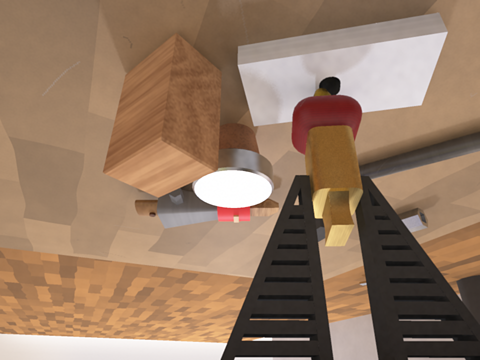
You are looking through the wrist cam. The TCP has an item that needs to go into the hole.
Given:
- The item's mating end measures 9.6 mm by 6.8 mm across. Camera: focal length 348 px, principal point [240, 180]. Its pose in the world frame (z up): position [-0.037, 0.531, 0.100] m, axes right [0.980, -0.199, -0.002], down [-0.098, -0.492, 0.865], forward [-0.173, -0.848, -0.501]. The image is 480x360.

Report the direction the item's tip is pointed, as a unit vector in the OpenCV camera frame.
[0.02, -0.87, 0.49]
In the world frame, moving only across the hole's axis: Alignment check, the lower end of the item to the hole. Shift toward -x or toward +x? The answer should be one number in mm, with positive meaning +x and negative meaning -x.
3.3
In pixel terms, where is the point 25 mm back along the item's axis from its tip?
[327, 151]
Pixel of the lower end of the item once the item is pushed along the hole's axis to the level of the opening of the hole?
[320, 91]
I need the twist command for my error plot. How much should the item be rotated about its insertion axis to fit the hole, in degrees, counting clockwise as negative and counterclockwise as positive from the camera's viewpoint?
5.7°
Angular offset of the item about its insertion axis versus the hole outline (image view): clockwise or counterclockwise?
clockwise
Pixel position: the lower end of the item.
[320, 93]
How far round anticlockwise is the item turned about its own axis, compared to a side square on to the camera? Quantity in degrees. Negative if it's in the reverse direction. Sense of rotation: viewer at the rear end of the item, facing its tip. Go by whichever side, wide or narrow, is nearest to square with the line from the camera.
-10.5
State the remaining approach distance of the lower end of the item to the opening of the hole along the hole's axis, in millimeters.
1.4 mm
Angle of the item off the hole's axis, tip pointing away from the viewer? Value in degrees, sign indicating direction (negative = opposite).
-0.1
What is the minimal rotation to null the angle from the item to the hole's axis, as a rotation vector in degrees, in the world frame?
[0, 1, 0]
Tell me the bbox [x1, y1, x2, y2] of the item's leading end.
[314, 88, 326, 99]
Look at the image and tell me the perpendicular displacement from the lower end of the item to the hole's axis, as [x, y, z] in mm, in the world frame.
[3.3, 1.1, 0.0]
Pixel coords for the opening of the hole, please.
[329, 87]
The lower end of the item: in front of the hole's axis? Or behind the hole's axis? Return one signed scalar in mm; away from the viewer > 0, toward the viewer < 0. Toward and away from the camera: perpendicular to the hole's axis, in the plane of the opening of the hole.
0.7
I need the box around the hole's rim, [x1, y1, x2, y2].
[318, 76, 340, 97]
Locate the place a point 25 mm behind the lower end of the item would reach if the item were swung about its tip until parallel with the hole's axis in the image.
[329, 151]
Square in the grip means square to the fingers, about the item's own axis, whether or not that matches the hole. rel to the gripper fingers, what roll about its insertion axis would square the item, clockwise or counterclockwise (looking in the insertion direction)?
clockwise
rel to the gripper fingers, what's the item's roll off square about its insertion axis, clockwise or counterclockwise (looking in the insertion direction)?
counterclockwise
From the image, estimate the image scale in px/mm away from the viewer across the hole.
2.0
